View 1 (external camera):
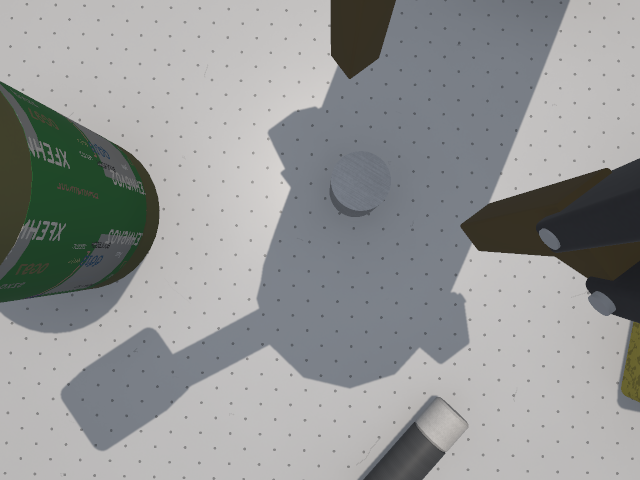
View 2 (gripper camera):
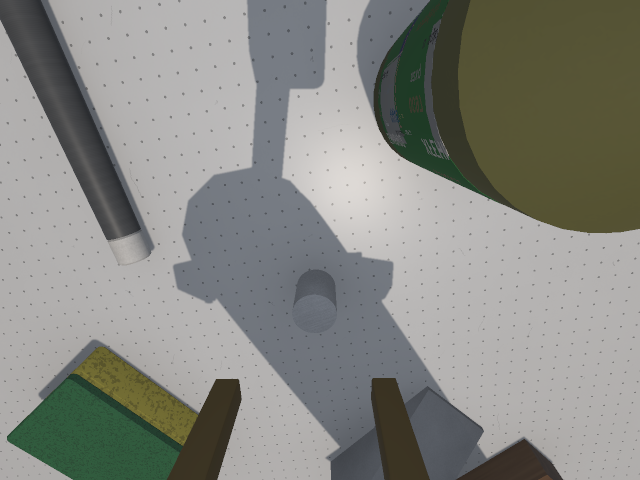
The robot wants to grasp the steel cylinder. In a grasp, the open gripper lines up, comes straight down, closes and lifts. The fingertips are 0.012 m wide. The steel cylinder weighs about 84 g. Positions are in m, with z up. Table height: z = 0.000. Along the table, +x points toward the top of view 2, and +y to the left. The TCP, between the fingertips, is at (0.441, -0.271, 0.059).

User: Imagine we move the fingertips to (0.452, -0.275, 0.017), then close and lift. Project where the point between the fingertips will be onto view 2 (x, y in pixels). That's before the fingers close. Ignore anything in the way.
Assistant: (317, 311)

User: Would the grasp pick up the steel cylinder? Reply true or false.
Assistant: true

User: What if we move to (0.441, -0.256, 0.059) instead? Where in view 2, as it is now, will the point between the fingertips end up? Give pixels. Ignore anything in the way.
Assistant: (270, 388)

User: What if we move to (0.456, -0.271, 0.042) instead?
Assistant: (307, 333)

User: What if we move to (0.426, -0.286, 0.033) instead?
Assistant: (338, 372)

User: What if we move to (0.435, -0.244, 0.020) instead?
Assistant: (261, 340)

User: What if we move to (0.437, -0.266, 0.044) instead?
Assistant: (297, 371)

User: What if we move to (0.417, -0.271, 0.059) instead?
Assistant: (306, 432)

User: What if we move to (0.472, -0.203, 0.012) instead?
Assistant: (182, 272)
